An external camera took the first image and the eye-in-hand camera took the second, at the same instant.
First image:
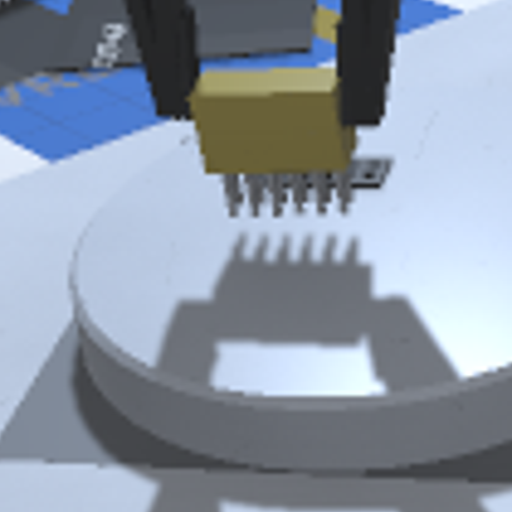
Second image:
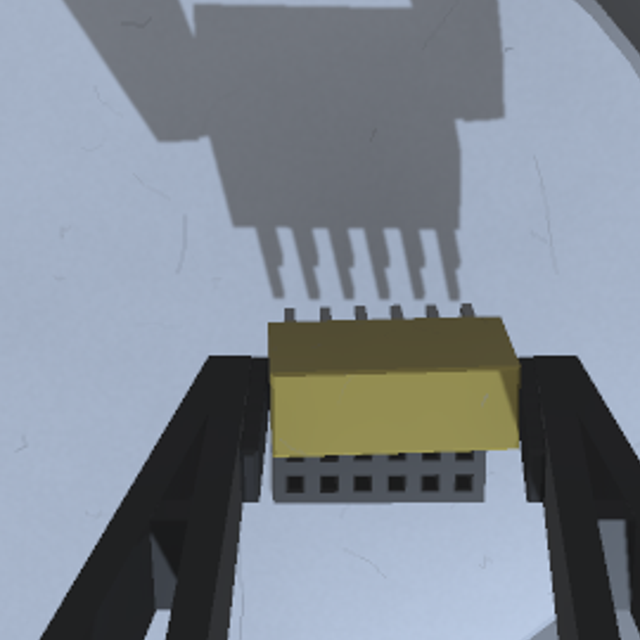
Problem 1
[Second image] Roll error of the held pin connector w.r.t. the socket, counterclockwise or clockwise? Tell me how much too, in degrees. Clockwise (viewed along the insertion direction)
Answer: Counterclockwise, 1°
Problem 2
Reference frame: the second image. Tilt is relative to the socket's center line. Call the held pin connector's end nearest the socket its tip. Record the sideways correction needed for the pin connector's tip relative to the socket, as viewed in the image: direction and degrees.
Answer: Right, 2°
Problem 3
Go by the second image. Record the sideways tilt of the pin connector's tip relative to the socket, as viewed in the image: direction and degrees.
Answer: Left, 2°
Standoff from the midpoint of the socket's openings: 2.7 mm
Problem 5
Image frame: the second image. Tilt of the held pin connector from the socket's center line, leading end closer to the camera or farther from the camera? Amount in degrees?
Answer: Farther, 1°
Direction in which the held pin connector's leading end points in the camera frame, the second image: [-0.08, -0.29, 0.95]
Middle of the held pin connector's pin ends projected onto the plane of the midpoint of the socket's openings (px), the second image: (376, 317)
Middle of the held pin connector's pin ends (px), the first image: (292, 208)
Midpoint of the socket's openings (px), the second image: (380, 468)
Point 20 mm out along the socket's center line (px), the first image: (301, 57)
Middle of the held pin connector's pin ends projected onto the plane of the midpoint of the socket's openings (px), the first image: (294, 223)
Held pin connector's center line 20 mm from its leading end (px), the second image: (394, 402)
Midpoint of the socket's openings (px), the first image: (318, 169)
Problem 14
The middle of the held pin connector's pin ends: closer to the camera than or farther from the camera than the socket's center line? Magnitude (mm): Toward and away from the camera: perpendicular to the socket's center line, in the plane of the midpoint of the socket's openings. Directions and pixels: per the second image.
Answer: Closer, 16.6 mm
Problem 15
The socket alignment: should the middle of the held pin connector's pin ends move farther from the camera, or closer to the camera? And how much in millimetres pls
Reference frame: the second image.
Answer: Farther, 16.6 mm
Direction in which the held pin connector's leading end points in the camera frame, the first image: [0.14, 0.84, 0.53]
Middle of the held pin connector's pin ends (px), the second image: (377, 327)
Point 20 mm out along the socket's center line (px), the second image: (390, 560)
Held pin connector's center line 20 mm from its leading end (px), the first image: (268, 94)
